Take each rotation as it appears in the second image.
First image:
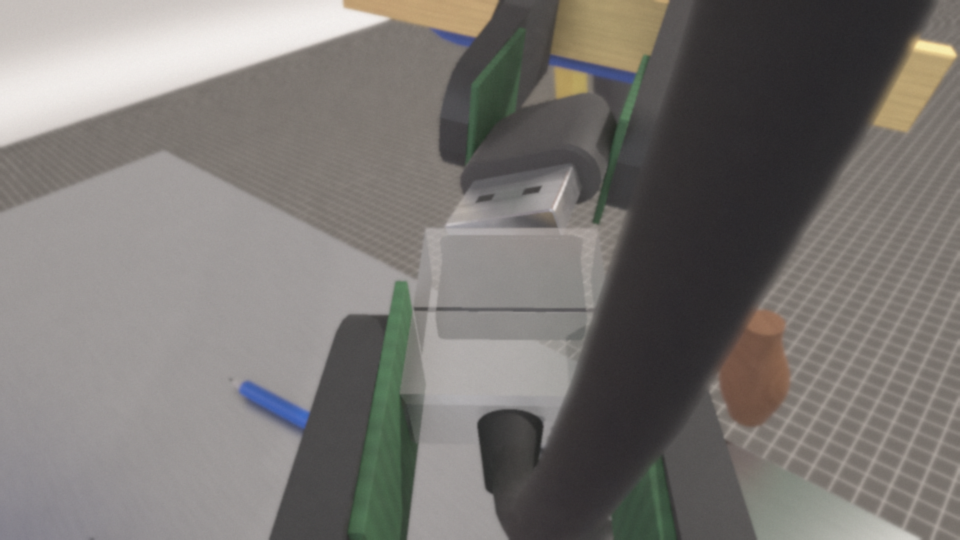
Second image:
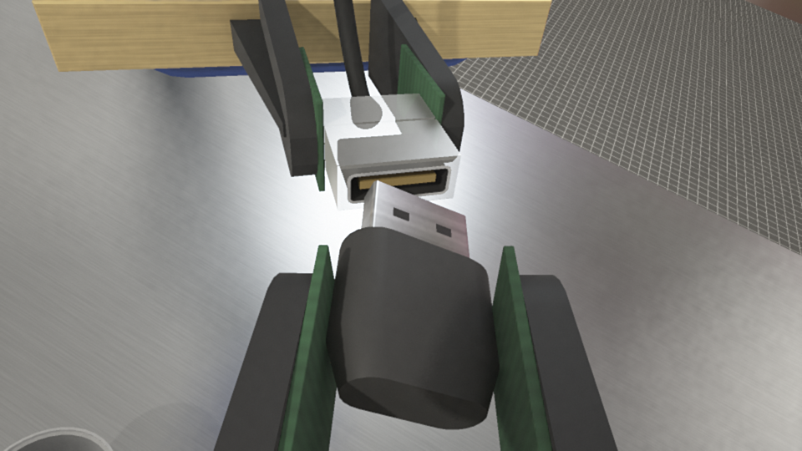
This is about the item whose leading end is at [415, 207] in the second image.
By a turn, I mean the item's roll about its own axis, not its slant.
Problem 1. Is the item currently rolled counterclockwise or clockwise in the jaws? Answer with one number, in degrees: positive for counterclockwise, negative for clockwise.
-28
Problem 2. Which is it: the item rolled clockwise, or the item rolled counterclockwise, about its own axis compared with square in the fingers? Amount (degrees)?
28 degrees clockwise
